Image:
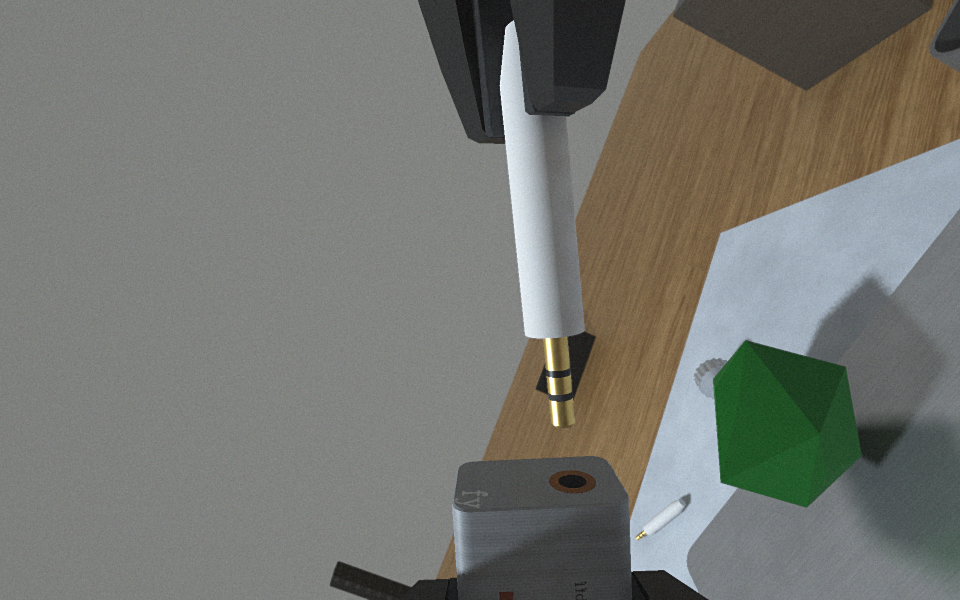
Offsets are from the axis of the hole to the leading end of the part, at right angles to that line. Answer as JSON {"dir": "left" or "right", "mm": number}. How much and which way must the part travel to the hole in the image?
{"dir": "right", "mm": 1.0}
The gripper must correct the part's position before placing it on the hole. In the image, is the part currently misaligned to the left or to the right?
To the left
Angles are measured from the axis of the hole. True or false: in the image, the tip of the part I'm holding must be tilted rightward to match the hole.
False
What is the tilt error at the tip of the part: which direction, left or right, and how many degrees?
Right, 3°
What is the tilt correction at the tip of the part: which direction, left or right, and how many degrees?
Left, 3°
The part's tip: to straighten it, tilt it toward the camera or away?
Toward, by 2°.
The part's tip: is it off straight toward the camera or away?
Away, by 2°.
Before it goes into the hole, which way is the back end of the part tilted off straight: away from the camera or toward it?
The back end is tilted 2° toward the camera.
